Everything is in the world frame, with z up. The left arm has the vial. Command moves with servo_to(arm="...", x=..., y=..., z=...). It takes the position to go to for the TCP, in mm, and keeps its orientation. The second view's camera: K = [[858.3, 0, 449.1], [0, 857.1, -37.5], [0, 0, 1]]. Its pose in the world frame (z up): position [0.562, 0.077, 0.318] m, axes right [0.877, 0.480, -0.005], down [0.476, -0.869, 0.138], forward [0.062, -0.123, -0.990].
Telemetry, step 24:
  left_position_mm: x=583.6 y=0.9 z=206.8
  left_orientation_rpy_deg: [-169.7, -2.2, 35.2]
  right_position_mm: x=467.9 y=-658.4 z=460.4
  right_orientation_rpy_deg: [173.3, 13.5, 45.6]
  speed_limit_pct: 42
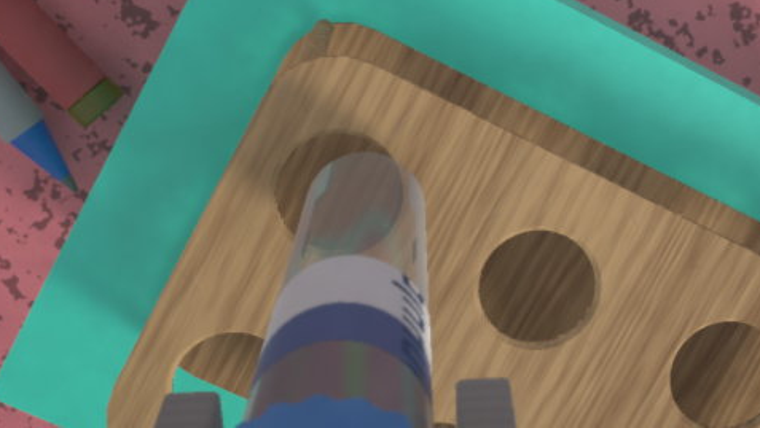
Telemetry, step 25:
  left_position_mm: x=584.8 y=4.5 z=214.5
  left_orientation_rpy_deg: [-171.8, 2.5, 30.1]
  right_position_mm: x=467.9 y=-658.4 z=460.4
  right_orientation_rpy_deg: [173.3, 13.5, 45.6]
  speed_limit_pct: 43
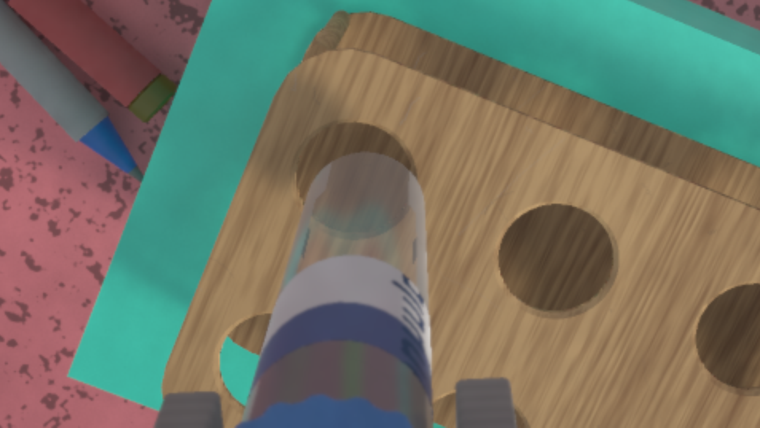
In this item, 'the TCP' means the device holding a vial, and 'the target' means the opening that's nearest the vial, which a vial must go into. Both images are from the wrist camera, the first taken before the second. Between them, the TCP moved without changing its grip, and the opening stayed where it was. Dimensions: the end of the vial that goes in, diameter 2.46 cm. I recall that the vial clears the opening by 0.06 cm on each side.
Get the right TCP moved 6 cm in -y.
servo_to(arm="right", x=467.9, y=-718.4, z=460.4)
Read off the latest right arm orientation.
[173.3, 13.5, 45.6]
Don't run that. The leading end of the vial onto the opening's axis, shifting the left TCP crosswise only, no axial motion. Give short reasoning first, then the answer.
Now at x=584.8 y=4.5 z=214.5
Move by x=-4.0 y=-0.4 z=0.0
x: 584.8 - 4.0 = 580.8
y: 4.5 - 0.4 = 4.1
z: 214.5 + 0.0 = 214.5
Final answer: servo_to(arm="left", x=580.8, y=4.1, z=214.5)
